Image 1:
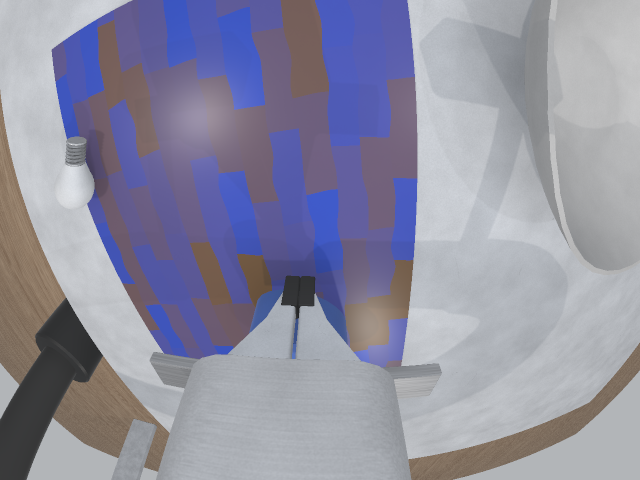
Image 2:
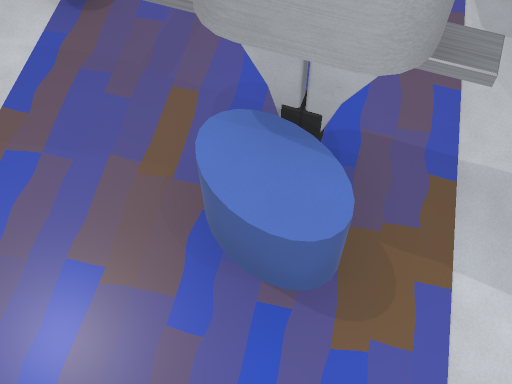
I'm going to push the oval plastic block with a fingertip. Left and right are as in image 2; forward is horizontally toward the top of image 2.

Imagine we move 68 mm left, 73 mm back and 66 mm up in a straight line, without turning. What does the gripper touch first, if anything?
The oval plastic block
